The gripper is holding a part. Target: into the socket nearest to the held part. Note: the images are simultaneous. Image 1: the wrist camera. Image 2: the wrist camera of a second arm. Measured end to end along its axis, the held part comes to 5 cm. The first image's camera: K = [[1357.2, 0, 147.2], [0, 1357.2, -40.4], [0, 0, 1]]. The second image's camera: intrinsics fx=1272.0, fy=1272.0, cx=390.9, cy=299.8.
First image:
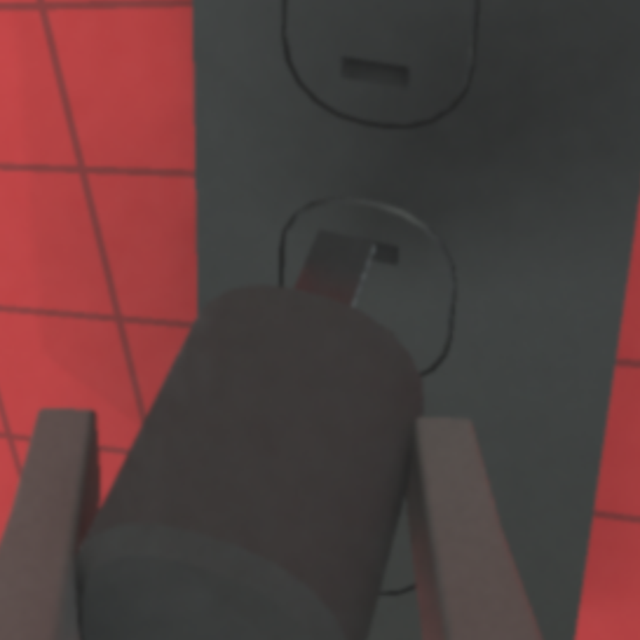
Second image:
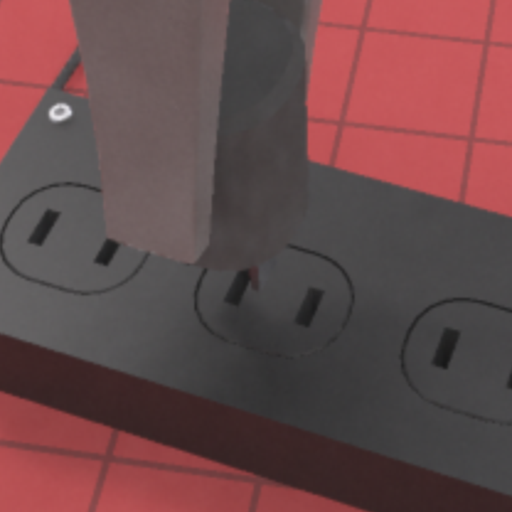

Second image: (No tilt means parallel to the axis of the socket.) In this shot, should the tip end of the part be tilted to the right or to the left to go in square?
It should be tilted to the right.
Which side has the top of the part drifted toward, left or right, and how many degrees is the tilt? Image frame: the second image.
Right, 2.2°
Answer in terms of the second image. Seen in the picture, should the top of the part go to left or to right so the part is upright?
left
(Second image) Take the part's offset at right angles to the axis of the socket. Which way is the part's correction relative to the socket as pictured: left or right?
Right
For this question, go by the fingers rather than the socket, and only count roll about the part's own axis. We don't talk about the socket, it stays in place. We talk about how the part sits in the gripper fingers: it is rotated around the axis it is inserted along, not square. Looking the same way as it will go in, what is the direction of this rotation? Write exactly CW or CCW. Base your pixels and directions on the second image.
CW
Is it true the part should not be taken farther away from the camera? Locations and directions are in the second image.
Yes
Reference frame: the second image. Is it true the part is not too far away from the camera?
No
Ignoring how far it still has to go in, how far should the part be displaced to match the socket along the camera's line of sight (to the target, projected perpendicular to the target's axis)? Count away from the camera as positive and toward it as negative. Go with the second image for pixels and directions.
-2.7 mm
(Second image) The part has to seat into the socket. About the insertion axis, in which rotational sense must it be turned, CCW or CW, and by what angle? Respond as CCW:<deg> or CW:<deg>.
CCW:3.0
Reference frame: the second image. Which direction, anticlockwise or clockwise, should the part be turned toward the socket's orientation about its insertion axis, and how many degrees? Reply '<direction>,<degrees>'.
anticlockwise,3.0
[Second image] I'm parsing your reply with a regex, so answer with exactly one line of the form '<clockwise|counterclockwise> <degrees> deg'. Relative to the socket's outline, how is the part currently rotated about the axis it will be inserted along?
clockwise 3.0 deg
